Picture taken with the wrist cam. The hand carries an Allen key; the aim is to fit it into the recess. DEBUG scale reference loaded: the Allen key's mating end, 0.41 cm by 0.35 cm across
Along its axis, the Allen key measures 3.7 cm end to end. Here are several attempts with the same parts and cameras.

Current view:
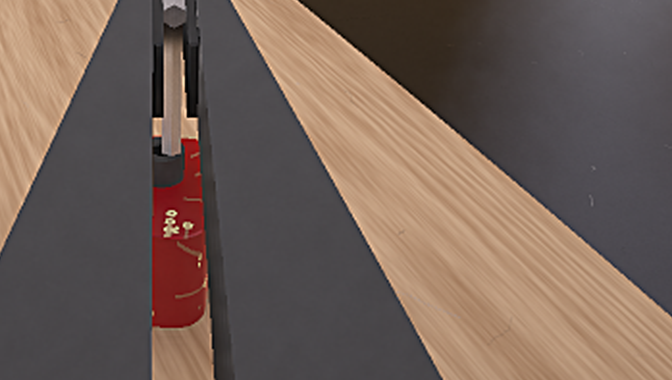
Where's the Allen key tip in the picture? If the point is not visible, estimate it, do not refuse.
(171, 150)
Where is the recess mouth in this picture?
(161, 149)
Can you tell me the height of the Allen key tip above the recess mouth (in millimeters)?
0

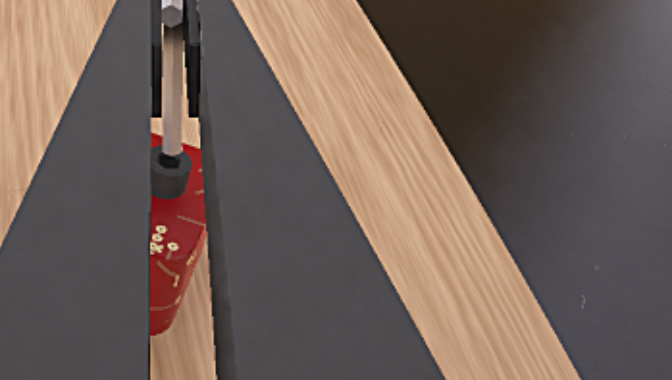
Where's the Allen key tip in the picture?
(172, 150)
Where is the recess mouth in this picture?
(168, 160)
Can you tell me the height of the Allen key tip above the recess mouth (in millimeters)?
1

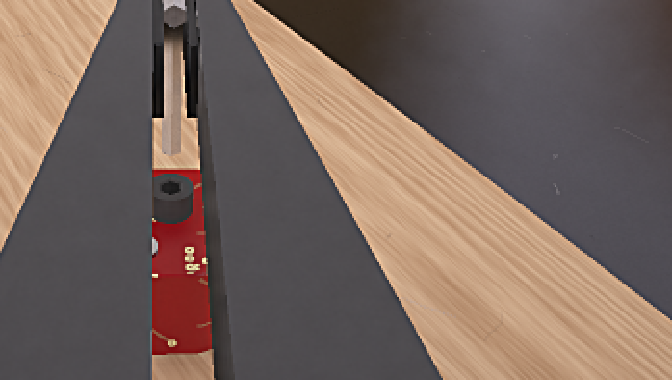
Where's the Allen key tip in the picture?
(171, 150)
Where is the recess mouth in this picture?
(170, 186)
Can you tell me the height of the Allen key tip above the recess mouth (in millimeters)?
10

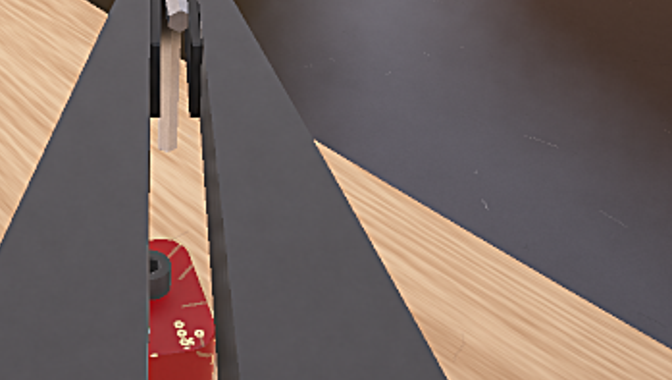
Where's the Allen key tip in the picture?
(167, 146)
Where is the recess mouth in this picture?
(148, 264)
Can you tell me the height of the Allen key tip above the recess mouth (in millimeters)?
26

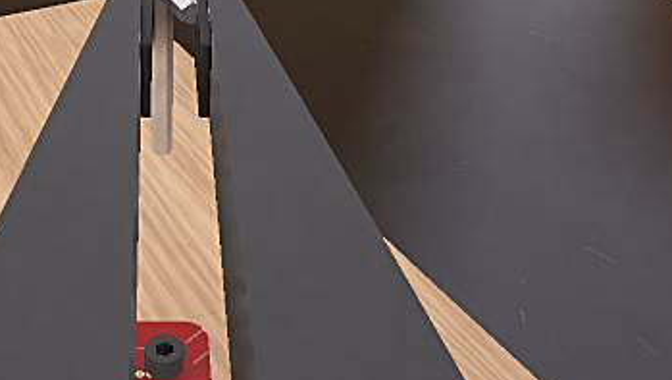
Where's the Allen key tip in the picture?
(161, 150)
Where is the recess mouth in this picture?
(164, 348)
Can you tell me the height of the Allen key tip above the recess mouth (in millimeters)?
52

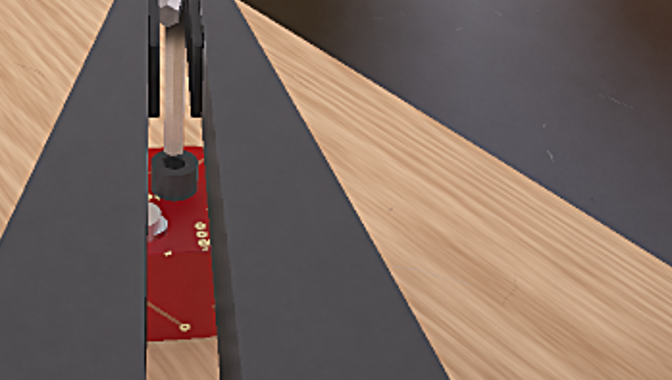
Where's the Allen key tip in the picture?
(173, 150)
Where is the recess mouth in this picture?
(174, 162)
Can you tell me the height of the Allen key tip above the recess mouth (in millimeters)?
2
